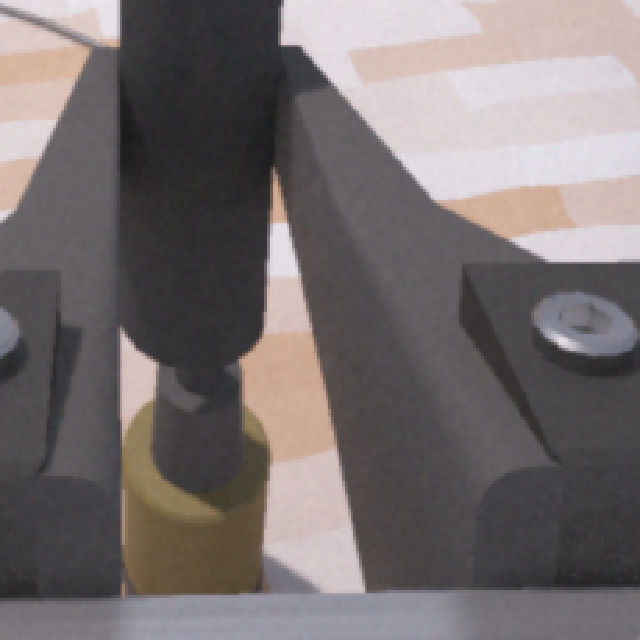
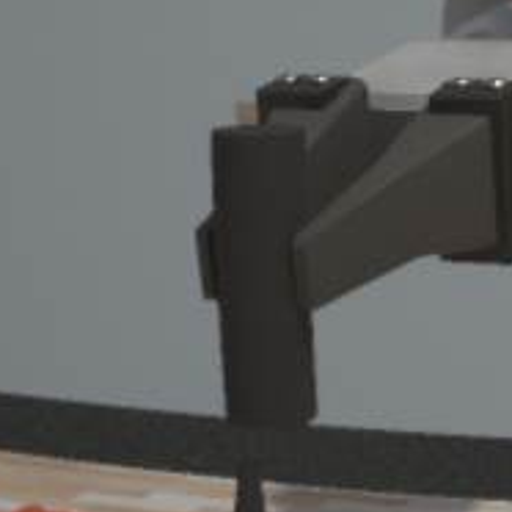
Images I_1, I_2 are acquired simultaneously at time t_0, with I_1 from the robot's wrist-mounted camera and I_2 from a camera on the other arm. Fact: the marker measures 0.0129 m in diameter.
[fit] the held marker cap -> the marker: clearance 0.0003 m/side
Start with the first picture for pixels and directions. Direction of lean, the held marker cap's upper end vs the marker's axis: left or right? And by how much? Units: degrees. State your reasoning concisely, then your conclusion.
Leading end at (192, 316)
30 mm back along its center line: (197, 105)
If it were straight, that would be at (198, 130)
The difference has a component of 1.8 px left
At about 9.16 px/mm, that's 1.8 / 9.16 = 0.2 mm
Its upper end leans asin(0.2 / 30) = 0° that way
Answer: 0°
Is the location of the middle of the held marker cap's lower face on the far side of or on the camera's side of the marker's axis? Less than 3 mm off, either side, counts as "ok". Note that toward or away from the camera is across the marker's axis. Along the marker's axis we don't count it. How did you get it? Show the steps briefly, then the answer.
The first picture: leading end at (192, 316), marker at (201, 319)
The second picture: leading end at (271, 415), marker at (249, 463)
Let g be the gap along the axis, d the offset away from the first picture's camera, and s the offset to the right in the first picture
s ≈ -1.1 mm
In the first picture it looks 0.3 mm out along the axis: 0.63 g + 0.78 d = 0.3
In the second picture it looks 9.0 mm out along the axis: 0.98 g - 0.17 d + 0.11 s = 9.0
Solving: g = 8.2 mm, d = -6.3 mm
Answer: Camera's side
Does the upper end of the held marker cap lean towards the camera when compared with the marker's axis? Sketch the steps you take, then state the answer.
If it were straight, the held marker cap would be seen about 39° from end-on
It's seen about 47° from end-on
Its upper end leans 47 - 39 = 8° away from the camera, so its leading end points towards the camera
Answer: No
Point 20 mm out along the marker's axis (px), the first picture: (206, 207)
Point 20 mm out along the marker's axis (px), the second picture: (248, 355)
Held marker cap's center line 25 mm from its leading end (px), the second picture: (263, 284)
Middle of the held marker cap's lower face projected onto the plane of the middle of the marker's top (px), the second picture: (272, 459)
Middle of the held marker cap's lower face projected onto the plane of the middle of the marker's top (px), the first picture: (191, 361)
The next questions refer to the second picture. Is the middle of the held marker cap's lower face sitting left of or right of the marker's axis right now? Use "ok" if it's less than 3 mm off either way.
Right
